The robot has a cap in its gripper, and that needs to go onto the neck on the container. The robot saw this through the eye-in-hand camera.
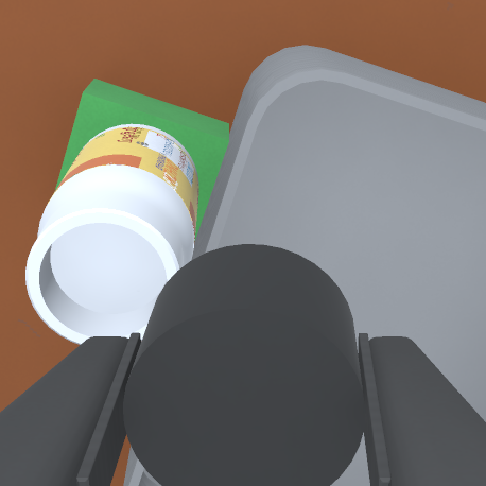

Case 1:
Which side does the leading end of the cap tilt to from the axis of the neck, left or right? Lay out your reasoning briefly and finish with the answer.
Leading end at [252, 338]
20 mm back along its center line: [245, 401]
If it were straight, that would be at [256, 397]
The difference has a component of 9.7 px left
At about 6.44 px/mm, that's 9.7 / 6.44 = 1.5 mm
Its back end leans asin(1.5 / 20) = 4° that way, so its leading end points right
Answer: right
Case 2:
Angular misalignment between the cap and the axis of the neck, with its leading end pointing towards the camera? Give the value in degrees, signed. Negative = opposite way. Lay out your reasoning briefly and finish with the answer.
If it were straight, the cap would be seen about 27° from end-on
It's seen about 29° from end-on
Its back end leans 29 - 27 = 2° farther from the camera, so its leading end points closer to the camera
Answer: 2
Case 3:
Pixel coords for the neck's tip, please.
[103, 282]
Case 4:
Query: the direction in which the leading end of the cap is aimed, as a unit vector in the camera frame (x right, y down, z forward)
[0.00, -0.37, 0.93]
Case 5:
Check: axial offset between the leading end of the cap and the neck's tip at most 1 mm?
no
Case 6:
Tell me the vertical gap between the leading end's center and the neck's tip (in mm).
20.7 mm
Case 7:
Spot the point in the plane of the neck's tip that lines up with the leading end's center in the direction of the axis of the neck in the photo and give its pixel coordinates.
[248, 290]
